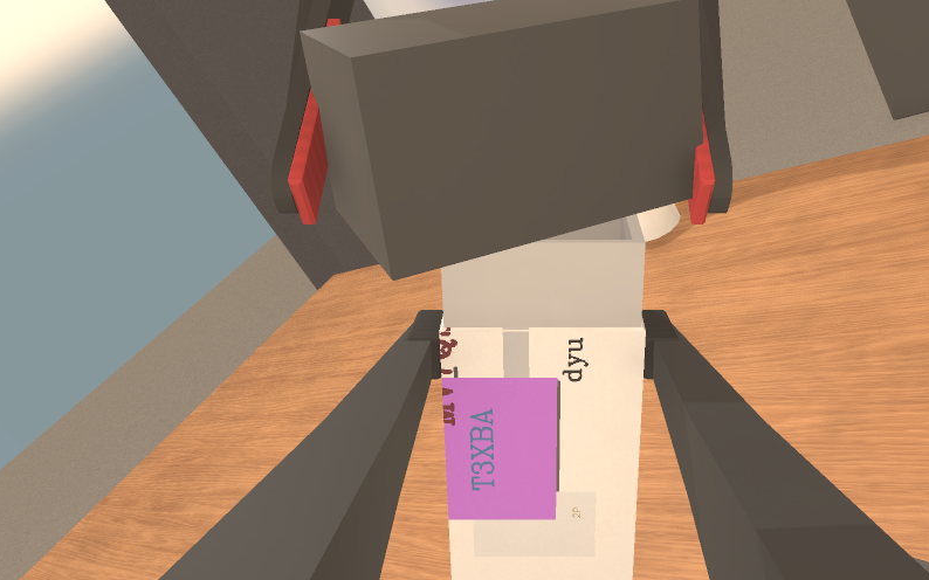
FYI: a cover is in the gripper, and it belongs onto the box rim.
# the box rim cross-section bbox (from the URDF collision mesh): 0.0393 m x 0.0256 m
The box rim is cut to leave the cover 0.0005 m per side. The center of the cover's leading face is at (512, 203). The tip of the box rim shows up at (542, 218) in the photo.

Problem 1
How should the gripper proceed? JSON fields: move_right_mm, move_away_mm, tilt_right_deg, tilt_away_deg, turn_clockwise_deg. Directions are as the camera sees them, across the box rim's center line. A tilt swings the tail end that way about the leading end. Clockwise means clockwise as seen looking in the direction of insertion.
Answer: {"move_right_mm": 5.0, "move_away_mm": 48.0, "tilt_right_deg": 6, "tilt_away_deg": 0, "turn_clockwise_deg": 25}
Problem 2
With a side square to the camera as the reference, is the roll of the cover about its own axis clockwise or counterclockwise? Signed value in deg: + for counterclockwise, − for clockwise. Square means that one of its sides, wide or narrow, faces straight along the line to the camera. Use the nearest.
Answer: 21
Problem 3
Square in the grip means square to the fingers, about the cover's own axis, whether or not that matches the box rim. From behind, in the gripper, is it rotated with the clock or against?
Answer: against
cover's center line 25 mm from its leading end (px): (490, 27)
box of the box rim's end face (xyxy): [439, 197, 645, 242]
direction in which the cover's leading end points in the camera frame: [0.10, 0.92, 0.37]
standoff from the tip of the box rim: 21 mm
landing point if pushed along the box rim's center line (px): (514, 332)
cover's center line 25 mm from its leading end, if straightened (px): (510, 26)
